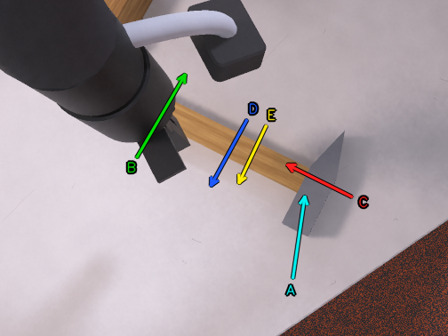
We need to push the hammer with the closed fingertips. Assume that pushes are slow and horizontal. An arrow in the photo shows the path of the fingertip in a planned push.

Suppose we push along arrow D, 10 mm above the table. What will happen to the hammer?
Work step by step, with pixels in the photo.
The push goes from [246, 120] to [211, 185].
In the photo, it goes mostly down.
The center of mass is at [305, 185].
The push's line passes left of the center of mass.
Pushing down, left of the center of mass, turns it counterclockwise.
Answer: It slides, and turns counterclockwise by about 40° (seen from above).
